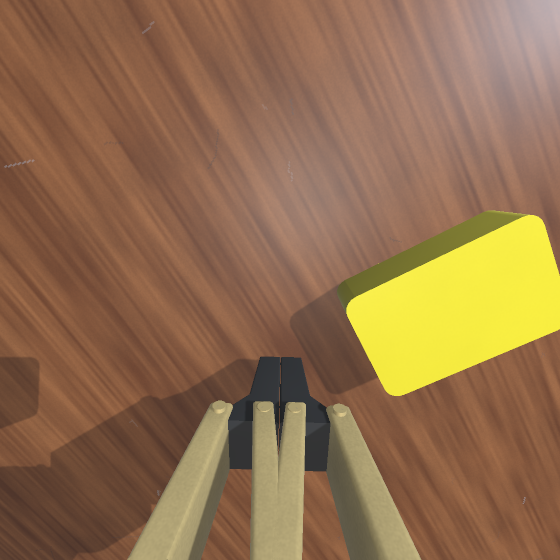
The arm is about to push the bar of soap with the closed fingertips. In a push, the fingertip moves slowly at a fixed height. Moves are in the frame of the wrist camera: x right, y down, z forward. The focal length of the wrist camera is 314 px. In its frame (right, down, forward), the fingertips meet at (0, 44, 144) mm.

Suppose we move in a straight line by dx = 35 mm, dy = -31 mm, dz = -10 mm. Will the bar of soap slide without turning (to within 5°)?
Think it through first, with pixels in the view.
The push goes from (280, 376) to (361, 310).
In the view, it goes mostly right.
The center of mass is at (443, 303).
The push's line passes above the center of mass.
Pushing right, above the center of mass, turns it clockwise.
Answer: No.

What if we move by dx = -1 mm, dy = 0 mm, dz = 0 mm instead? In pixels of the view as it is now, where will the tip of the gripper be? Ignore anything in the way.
(277, 376)
